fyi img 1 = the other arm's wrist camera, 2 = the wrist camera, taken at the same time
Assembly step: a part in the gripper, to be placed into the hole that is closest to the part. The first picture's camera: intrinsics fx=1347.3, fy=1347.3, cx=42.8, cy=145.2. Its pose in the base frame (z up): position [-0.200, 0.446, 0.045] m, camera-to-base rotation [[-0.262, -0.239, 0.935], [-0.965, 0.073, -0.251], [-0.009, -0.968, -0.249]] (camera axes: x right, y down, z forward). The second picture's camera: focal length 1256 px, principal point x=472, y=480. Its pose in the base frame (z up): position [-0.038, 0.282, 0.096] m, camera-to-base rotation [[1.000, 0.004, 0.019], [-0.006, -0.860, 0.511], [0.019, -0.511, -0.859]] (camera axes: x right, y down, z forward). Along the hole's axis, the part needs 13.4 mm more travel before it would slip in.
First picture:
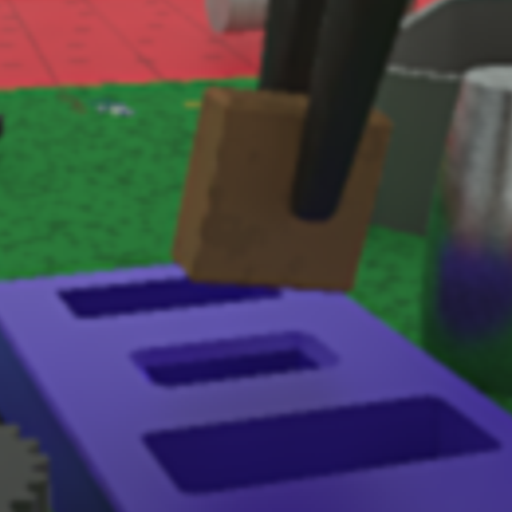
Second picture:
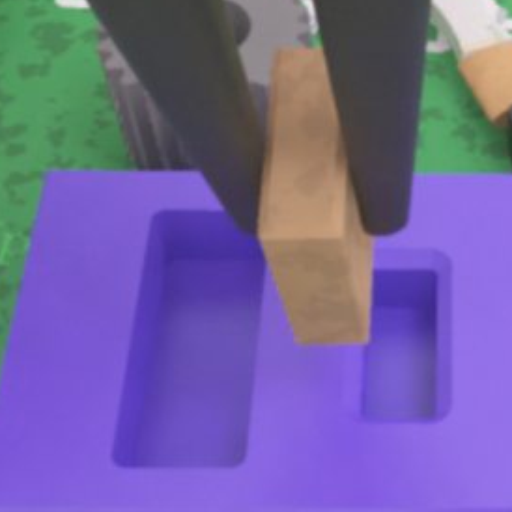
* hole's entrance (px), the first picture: x=234, y=357
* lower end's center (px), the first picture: x=260, y=279
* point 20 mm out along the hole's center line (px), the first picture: x=238, y=215
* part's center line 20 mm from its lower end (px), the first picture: x=293, y=129
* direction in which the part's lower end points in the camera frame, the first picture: [-0.16, 0.95, 0.26]
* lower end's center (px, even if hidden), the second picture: x=338, y=261
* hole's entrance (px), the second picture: x=399, y=332
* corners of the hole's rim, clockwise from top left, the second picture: x=366, y=259, x=437, y=259, x=436, y=410, x=358, y=410
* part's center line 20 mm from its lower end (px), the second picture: x=311, y=157
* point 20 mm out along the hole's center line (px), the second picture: x=394, y=221
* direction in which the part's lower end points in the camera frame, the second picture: [0.04, 0.36, 0.93]
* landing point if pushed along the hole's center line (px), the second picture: x=346, y=333
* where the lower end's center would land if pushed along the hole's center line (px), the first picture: x=256, y=377
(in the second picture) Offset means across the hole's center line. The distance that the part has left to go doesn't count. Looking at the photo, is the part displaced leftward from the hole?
Yes
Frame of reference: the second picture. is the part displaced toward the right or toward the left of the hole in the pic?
toward the left
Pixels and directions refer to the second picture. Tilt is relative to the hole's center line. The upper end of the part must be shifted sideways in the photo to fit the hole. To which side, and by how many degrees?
Right, 4°
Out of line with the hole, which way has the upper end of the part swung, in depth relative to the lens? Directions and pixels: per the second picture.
Toward the lens
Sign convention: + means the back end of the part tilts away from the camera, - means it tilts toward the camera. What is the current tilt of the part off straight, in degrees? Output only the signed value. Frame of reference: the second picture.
-9
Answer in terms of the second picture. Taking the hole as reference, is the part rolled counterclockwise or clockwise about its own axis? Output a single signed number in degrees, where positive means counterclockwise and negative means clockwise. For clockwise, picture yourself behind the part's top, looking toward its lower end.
-1
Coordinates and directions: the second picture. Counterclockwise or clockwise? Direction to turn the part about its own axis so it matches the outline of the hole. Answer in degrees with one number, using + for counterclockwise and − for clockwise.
+1
